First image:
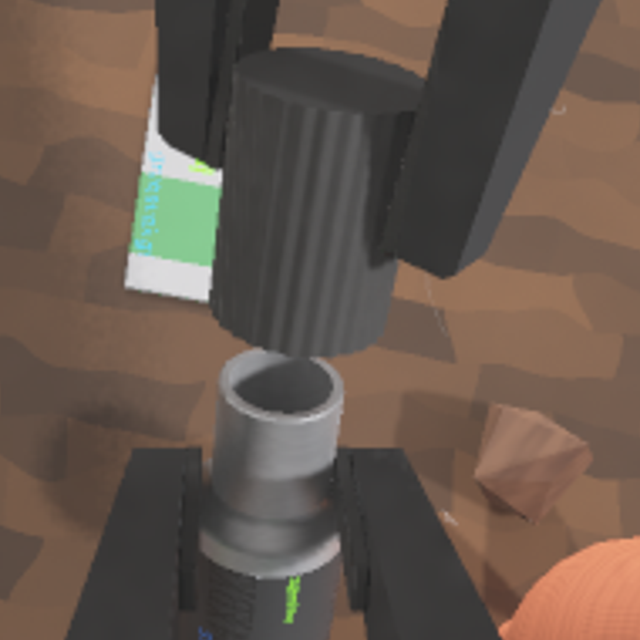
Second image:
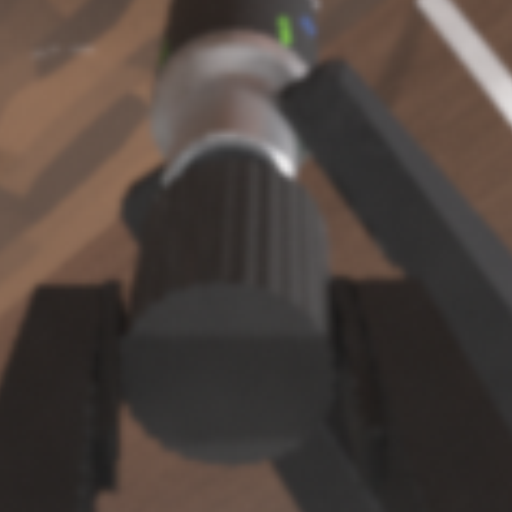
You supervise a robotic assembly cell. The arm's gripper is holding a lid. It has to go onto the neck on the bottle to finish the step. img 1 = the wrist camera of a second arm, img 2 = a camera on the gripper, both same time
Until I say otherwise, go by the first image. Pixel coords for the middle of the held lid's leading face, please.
[296, 310]
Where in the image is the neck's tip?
[281, 381]
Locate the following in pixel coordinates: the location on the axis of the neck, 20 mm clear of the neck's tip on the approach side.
[297, 240]
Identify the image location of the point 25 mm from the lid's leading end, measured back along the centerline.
[330, 106]
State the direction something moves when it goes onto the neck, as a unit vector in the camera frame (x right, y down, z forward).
[-0.06, 0.80, 0.60]
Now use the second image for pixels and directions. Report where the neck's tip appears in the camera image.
[228, 193]
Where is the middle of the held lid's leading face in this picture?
[234, 241]
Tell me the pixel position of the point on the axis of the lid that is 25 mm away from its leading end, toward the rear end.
[226, 360]
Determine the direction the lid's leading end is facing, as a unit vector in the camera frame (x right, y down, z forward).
[0.09, -0.44, 0.89]
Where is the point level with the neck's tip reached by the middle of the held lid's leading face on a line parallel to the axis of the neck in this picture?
[237, 194]
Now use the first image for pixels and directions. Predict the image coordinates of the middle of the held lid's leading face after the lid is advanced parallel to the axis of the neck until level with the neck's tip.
[288, 385]
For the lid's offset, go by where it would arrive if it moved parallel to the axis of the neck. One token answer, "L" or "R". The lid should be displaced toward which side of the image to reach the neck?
L
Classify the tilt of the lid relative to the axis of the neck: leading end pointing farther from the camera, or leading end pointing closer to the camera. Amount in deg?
Closer, 3 deg
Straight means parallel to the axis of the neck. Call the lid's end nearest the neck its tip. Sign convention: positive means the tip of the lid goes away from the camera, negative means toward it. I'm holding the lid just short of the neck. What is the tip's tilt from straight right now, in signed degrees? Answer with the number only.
-3
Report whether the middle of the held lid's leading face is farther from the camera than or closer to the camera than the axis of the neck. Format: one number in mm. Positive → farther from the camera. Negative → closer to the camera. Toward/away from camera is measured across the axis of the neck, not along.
-1
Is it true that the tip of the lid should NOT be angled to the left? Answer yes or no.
yes
